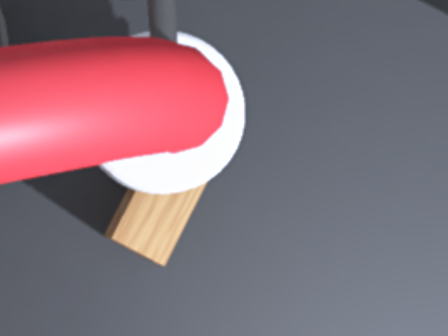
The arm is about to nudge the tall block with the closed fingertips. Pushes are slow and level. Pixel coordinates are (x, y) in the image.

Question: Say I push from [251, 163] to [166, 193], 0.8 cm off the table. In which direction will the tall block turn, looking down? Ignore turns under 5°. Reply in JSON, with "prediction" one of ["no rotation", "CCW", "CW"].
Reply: {"prediction": "CCW"}
